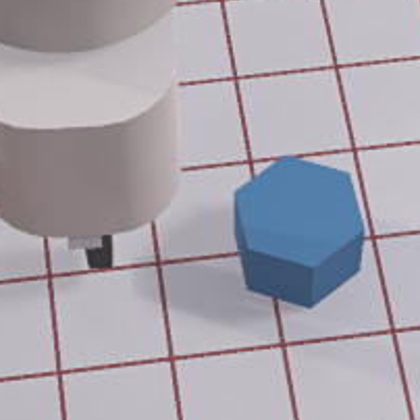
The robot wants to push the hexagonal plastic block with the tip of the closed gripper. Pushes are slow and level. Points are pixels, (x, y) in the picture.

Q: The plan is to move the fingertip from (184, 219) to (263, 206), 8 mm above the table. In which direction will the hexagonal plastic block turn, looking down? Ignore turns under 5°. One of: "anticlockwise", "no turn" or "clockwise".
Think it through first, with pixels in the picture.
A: In the picture, it goes mostly right.
The center of mass is at (298, 231). Projected to the push's height, it's at (297, 241).
The push's line passes above the center of mass.
Pushing right, above the center of mass, turns it clockwise.
Answer: clockwise
